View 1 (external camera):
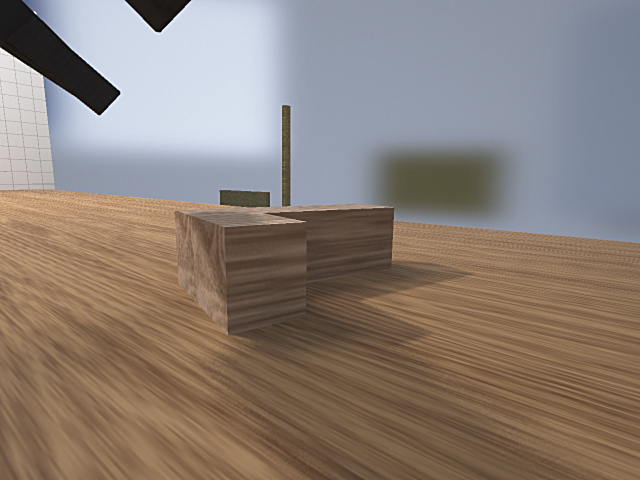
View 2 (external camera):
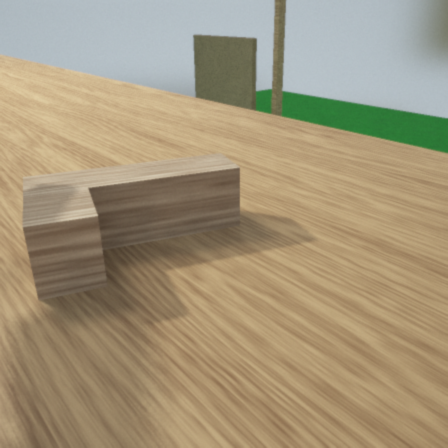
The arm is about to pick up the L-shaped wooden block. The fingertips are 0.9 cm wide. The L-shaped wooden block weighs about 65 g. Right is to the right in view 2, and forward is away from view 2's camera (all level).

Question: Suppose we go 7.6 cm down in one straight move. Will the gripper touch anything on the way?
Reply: Yes.
